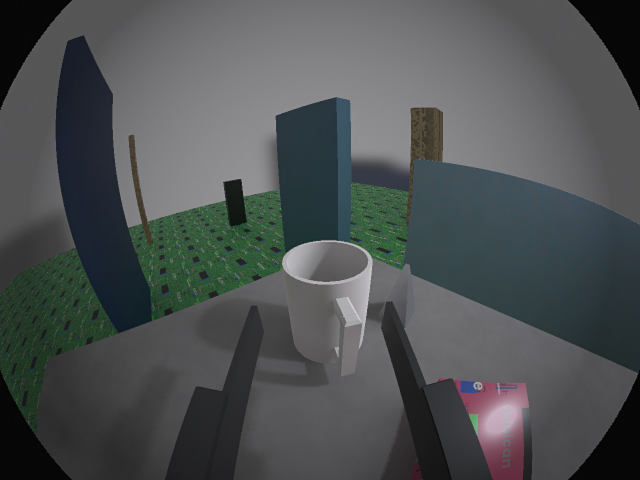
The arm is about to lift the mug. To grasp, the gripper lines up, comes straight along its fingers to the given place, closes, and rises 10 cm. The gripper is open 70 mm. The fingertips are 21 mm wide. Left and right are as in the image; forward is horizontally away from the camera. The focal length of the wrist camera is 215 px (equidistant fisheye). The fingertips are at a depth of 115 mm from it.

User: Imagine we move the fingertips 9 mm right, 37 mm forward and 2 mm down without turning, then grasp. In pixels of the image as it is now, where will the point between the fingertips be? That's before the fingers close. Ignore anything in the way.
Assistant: (334, 283)

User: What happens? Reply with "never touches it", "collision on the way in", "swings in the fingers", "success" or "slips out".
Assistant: slips out

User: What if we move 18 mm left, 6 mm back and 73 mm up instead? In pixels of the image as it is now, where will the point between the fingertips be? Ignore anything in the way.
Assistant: (271, 187)

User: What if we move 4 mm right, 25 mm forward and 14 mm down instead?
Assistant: (328, 308)

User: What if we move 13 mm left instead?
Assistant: (298, 318)

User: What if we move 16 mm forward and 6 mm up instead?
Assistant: (321, 293)
